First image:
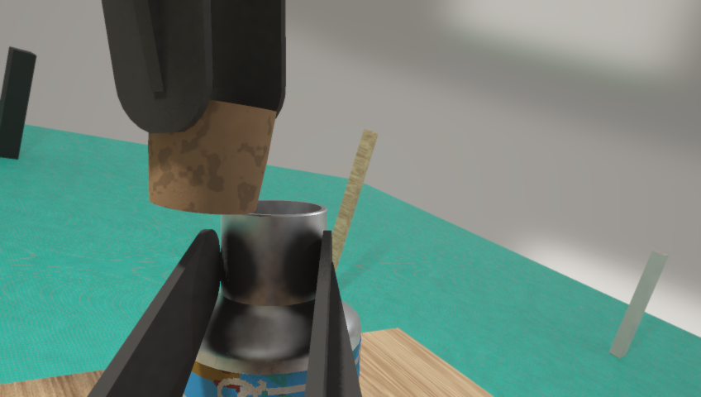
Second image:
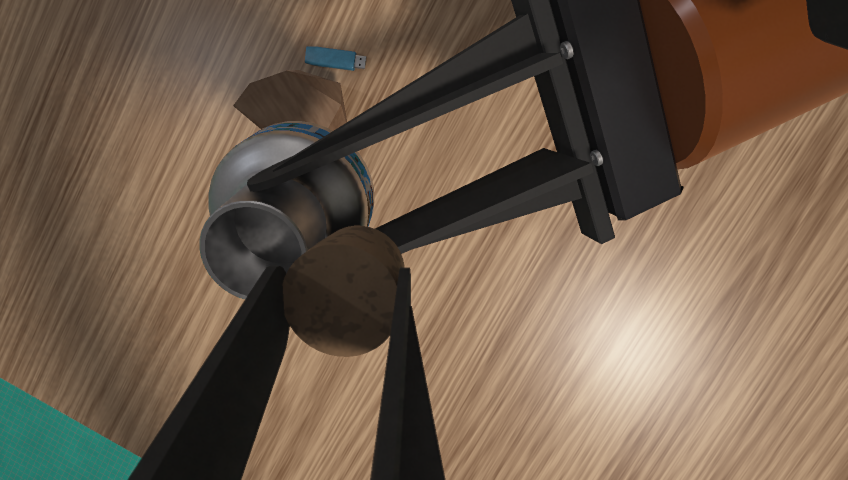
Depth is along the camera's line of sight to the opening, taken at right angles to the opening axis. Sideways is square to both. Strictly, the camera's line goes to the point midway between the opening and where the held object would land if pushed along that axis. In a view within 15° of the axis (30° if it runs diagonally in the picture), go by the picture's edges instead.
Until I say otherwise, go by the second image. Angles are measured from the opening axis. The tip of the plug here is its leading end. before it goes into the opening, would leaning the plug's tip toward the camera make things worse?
no
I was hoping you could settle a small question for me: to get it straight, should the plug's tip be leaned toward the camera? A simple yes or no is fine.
Yes
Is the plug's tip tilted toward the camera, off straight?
No.
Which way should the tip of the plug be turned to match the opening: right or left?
Left
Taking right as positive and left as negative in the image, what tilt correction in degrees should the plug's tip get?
-4.9°
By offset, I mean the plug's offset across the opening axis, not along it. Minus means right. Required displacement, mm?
26.9 mm
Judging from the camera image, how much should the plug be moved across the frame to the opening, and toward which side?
26.9 mm toward the left
